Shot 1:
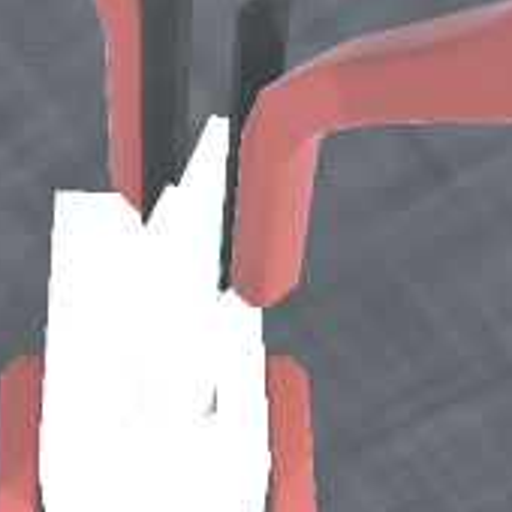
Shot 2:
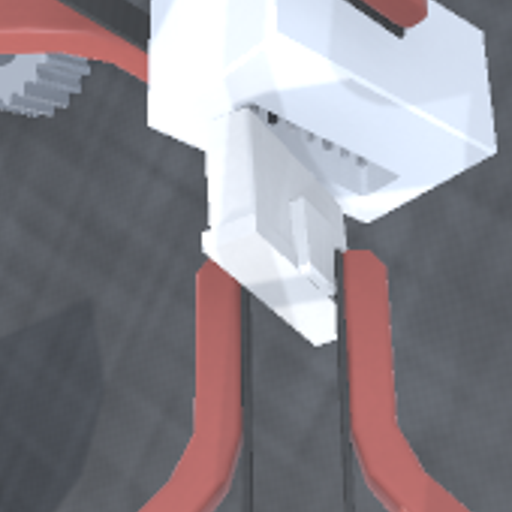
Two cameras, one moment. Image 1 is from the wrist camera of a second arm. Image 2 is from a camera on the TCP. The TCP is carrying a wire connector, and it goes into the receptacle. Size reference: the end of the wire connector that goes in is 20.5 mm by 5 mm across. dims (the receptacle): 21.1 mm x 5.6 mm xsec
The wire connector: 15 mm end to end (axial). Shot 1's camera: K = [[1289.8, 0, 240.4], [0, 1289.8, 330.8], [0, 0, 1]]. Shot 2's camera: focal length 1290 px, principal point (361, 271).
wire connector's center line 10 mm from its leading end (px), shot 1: (202, 258)
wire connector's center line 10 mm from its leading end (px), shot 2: (284, 249)
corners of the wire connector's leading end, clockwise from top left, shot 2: (201, 122), (247, 104), (343, 206), (302, 221)
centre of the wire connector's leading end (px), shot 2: (276, 166)
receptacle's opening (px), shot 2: (310, 152)
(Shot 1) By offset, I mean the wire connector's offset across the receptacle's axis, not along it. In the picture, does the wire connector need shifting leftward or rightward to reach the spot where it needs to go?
It needs shifting leftward.
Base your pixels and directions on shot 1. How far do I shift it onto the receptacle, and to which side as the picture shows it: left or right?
2 mm to the left
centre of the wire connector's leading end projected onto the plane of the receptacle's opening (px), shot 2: (276, 152)
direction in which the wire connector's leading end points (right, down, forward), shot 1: [0.03, 0.58, 0.82]
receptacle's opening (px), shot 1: (183, 316)
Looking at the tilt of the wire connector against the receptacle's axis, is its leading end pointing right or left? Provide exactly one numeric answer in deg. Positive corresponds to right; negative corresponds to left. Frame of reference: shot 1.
5.0
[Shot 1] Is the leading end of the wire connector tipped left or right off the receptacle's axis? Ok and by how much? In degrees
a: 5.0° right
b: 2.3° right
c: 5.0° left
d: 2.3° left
a
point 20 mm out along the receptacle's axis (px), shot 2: (318, 330)
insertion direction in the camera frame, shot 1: [-0.06, 0.58, 0.81]
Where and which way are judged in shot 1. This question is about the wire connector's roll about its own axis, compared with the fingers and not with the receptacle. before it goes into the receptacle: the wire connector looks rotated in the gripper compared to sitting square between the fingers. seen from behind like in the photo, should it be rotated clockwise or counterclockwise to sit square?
clockwise
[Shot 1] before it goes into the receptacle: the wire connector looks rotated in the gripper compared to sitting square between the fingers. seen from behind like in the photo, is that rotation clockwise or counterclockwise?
counterclockwise
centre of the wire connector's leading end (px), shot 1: (209, 329)
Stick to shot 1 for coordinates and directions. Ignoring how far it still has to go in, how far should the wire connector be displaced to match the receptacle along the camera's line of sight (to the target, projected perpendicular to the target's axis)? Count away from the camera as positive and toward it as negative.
+3 mm
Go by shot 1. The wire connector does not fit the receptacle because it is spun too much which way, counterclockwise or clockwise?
clockwise
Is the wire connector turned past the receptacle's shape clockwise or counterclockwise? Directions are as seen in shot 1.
clockwise
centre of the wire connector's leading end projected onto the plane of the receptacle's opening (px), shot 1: (208, 341)
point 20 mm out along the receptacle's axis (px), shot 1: (188, 163)
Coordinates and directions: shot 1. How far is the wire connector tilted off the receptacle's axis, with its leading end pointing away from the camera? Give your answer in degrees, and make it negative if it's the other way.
0.6
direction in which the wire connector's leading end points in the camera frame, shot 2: [-0.11, -0.85, 0.52]
